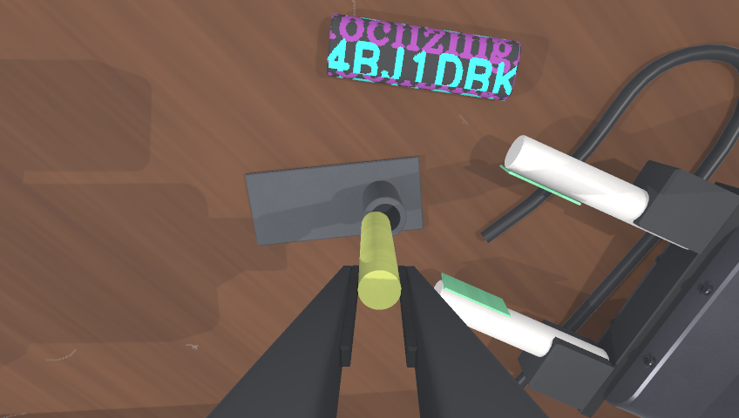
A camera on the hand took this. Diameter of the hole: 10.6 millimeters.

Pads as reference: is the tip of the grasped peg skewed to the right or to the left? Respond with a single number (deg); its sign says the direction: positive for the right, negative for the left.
-1
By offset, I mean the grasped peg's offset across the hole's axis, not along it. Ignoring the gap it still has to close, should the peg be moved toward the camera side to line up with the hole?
Yes
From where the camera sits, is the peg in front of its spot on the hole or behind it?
behind
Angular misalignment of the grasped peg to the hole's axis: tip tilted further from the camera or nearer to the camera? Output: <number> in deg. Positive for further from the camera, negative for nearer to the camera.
1
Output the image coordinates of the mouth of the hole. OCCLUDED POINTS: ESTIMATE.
(385, 218)
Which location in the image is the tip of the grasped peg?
(375, 225)
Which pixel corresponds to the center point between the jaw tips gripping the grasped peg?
(378, 272)
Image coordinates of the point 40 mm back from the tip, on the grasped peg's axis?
(378, 273)
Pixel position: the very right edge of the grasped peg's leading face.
(389, 222)
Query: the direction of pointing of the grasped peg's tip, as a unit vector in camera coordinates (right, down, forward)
[0.00, -0.27, 0.96]
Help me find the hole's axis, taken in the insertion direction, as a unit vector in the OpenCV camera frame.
[-0.04, -0.28, 0.96]
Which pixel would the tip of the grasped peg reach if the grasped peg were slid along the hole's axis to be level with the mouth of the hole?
(375, 223)
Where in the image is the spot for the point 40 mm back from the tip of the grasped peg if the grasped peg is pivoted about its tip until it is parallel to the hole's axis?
(384, 276)
